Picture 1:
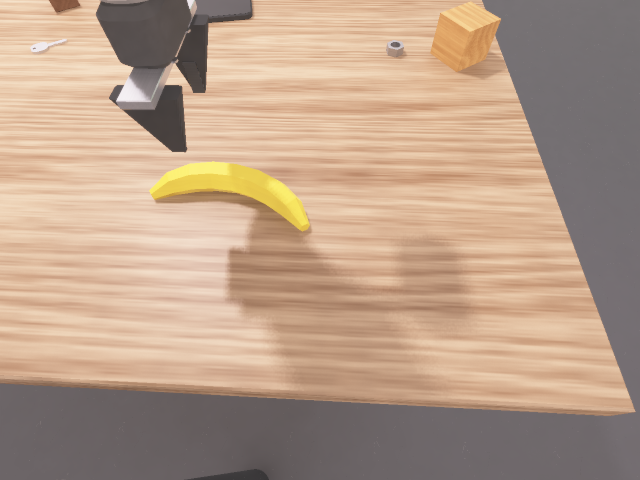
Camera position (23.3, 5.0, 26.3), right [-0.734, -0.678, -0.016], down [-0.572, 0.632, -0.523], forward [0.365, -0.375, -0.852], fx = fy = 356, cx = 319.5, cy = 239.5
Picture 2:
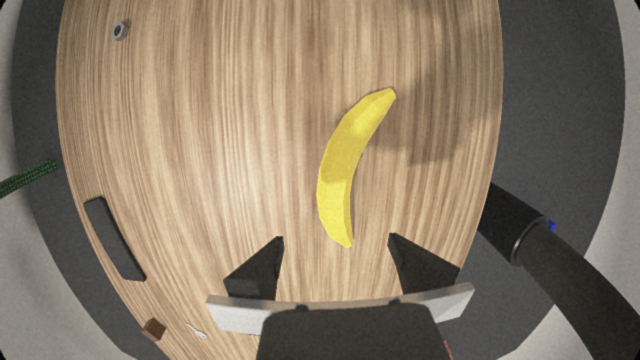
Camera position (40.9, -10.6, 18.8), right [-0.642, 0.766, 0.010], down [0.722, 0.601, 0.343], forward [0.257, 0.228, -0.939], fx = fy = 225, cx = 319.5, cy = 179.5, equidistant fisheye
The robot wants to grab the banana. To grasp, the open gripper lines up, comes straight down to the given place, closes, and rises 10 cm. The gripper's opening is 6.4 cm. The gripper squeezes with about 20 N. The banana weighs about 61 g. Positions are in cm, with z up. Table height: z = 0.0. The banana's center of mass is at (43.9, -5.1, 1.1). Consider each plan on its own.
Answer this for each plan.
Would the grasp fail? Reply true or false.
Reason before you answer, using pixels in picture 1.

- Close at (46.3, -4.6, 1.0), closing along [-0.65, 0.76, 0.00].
Open fingertips: (207, 204) and (219, 152)
Their height above the table: 1.0 cm
Way in: clear.
The fingers overlap it by 1.5 cm from their tips.
Width at the pads: 2.8 cm
Once gripped, the pads press on it head-on.
Weight: about 61 g
Center of mass: (234, 185), 2.2 cm horizontally from the middle of where it's gripped
The pads can hold that.
Answer: false

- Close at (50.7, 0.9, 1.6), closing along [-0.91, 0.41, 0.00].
Open fingertips: (130, 158) and (139, 207)
Their height above the table: 1.6 cm
Way in: clear.
Between the pads: nothing. They close 1.7 cm to the side of it.
Answer: true

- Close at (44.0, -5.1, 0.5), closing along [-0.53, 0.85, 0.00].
Open fingertips: (224, 217) and (244, 164)
Their height above the table: 0.5 cm
Way in: clear.
The fingers overlap it by 2.0 cm from their tips.
Width at the pads: 2.8 cm
Once gripped, the pads press on it about 5° from head-on.
Weight: about 61 g
Center of mass: (234, 185), 0.8 cm horizontally from the middle of where it's gripped
The pads can hold that.
Answer: false
